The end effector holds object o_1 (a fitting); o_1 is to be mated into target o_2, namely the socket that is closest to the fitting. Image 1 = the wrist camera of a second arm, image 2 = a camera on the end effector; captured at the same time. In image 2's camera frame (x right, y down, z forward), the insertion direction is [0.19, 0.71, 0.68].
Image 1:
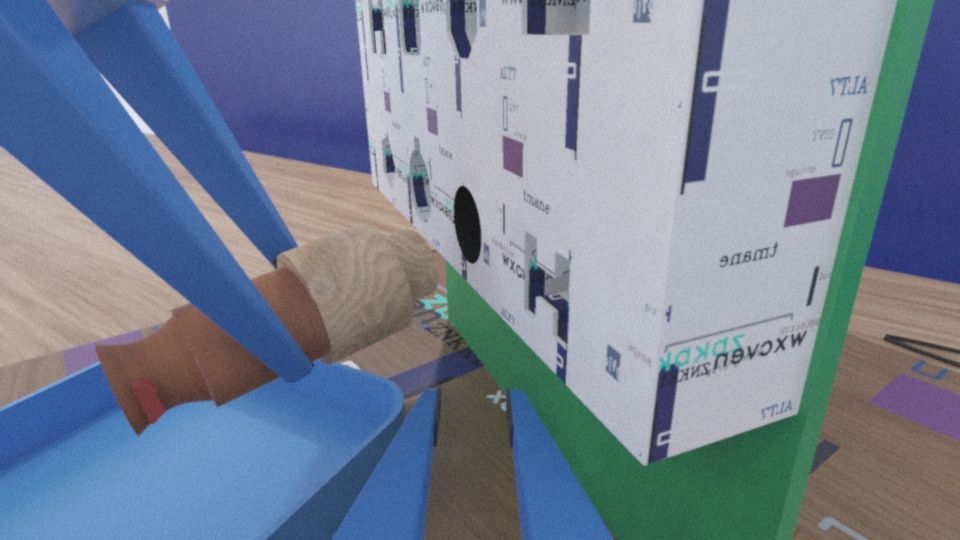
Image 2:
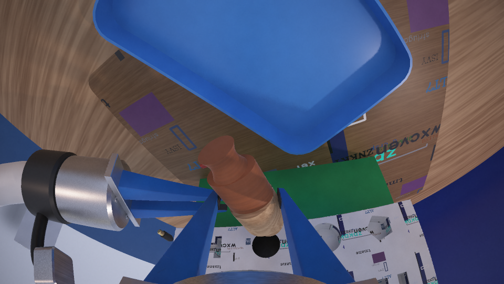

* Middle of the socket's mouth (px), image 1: (466, 225)
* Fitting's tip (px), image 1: (419, 260)
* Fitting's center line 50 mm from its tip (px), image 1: (264, 327)
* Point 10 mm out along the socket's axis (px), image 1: (435, 229)
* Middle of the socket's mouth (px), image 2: (266, 244)
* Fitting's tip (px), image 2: (271, 225)
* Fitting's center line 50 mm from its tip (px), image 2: (243, 188)
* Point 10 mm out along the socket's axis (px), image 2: (264, 240)
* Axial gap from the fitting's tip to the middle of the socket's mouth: 14 mm
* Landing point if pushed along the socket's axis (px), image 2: (272, 231)
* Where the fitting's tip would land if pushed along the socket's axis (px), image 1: (460, 253)

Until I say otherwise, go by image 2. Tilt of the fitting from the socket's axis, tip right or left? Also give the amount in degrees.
Right, 12 degrees

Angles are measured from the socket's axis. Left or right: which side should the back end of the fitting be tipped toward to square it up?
Right

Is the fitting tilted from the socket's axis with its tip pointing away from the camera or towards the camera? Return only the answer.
Towards

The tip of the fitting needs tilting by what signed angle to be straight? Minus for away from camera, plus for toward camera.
-12°

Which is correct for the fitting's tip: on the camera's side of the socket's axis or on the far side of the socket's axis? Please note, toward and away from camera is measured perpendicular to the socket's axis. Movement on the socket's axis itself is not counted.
Far side

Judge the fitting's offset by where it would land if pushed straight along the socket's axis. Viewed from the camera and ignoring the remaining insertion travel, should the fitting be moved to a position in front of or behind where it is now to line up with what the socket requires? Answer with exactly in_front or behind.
in_front

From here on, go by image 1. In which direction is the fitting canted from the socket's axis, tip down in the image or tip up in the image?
Up

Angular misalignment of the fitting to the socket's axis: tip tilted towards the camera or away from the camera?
Away

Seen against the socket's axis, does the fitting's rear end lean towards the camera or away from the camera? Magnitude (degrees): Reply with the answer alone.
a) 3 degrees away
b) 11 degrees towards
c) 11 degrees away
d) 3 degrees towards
b
